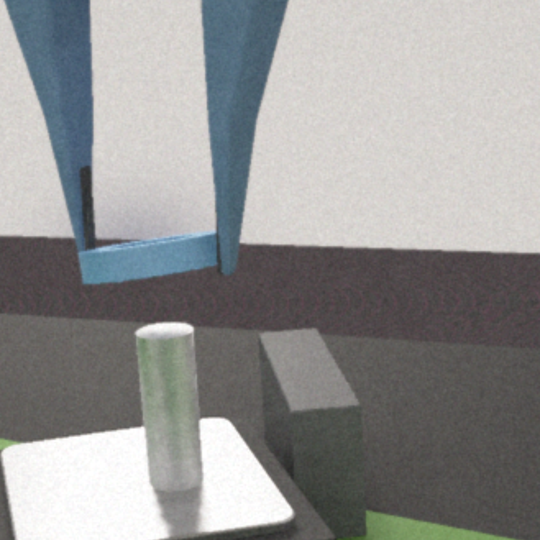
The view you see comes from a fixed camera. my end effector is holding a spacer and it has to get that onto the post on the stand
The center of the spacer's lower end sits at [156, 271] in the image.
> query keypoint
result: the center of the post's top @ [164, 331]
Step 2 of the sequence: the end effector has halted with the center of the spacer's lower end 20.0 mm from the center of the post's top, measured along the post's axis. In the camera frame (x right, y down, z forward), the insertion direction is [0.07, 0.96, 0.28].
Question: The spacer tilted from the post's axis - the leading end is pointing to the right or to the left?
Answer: Right
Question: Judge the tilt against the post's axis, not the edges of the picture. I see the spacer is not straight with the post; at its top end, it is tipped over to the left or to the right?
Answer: It is tipped to the left.
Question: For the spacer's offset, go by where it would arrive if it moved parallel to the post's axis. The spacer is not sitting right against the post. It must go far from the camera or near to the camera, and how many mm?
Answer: Near to the camera, by 6.2 mm.
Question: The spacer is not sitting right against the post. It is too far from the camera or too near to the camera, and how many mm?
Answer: Too far from the camera, by 6.2 mm.
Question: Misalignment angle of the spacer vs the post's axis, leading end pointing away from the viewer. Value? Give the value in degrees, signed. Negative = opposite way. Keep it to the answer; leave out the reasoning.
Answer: -9.4
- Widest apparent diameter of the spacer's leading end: 148 px
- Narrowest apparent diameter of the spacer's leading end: 9 px
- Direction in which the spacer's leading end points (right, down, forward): [0.15, 0.98, 0.12]
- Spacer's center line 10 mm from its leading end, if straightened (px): [154, 243]
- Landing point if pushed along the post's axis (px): [161, 326]
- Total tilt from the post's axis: 10.3°
